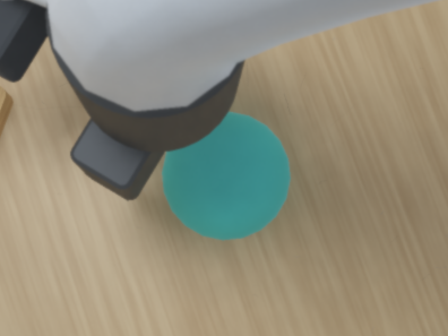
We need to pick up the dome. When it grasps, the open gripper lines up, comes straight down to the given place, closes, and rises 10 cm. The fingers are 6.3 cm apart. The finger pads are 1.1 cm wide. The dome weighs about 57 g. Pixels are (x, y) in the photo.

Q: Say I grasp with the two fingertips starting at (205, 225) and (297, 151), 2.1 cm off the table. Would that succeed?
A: No.
